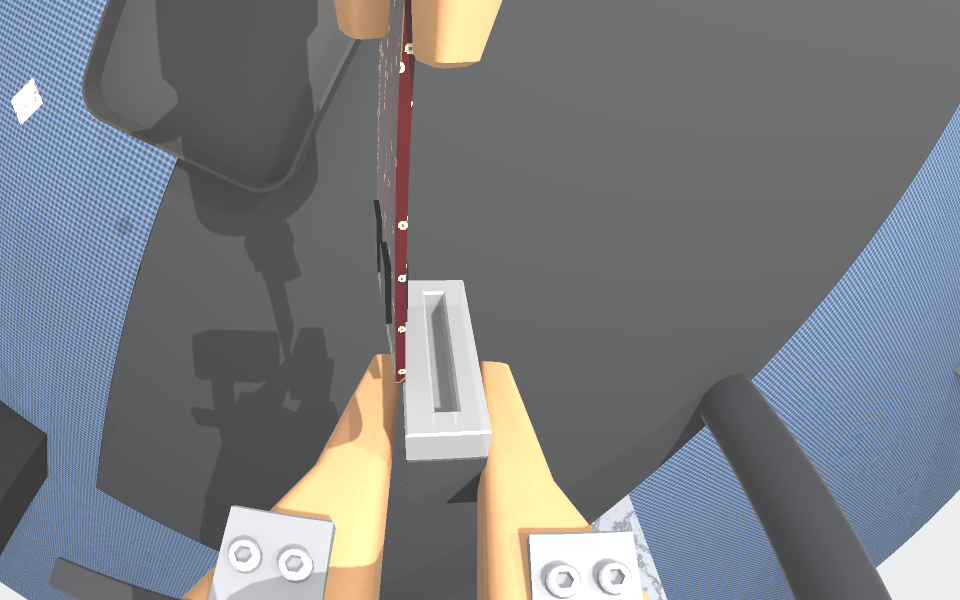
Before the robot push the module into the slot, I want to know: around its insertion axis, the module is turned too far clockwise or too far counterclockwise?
Too far counterclockwise
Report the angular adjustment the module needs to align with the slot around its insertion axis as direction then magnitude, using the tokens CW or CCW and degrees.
CW 7.2
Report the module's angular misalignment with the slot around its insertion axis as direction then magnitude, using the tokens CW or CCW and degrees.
CCW 7.2
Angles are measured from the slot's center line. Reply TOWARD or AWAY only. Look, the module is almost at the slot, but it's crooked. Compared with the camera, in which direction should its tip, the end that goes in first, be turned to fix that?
TOWARD
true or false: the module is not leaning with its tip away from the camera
false
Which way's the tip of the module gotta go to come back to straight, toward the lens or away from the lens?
Toward
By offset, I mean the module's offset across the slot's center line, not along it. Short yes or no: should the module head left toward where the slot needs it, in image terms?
No
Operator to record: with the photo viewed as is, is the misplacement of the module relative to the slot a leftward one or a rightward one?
Leftward
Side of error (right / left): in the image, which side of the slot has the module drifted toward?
Left
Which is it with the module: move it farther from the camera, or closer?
Move it closer to the camera, 4.1 mm.
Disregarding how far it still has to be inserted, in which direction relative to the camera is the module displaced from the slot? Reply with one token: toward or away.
away
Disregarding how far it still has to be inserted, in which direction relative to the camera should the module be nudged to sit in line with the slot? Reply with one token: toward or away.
toward
